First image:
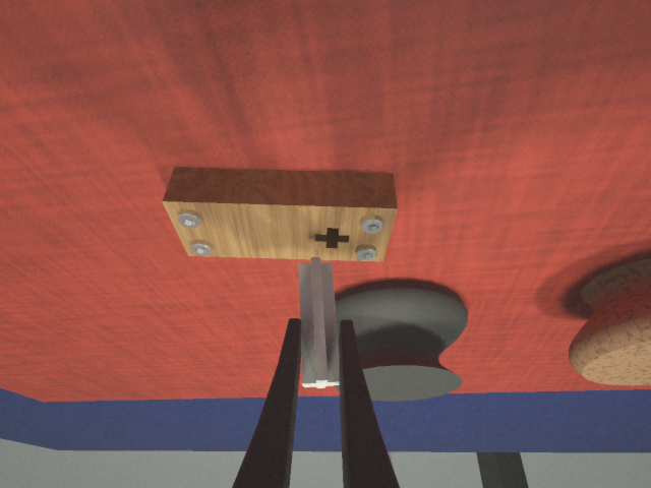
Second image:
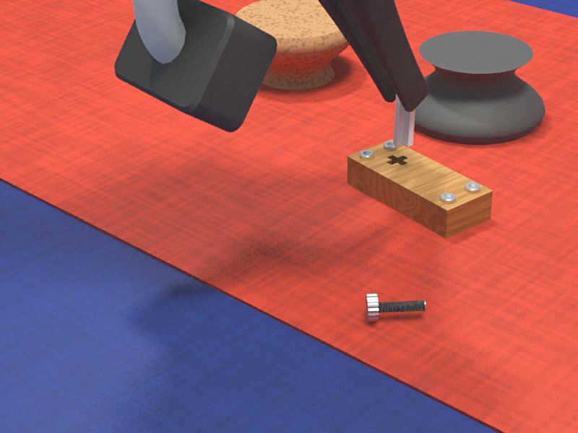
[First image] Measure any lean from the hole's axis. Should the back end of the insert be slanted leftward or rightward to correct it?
It should be slanted leftward.
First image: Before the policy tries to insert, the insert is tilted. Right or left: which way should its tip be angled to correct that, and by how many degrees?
Right, 5 degrees
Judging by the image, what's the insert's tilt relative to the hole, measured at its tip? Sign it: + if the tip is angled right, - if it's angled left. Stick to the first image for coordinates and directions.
-5°
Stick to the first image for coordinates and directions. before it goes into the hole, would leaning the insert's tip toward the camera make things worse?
yes
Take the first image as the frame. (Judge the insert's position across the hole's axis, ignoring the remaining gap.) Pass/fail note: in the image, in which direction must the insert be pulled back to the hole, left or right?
Right
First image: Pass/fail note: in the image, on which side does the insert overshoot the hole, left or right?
Left
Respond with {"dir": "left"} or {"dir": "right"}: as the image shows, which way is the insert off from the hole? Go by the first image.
{"dir": "left"}
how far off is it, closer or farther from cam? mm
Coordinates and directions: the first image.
closer, 1.3 mm
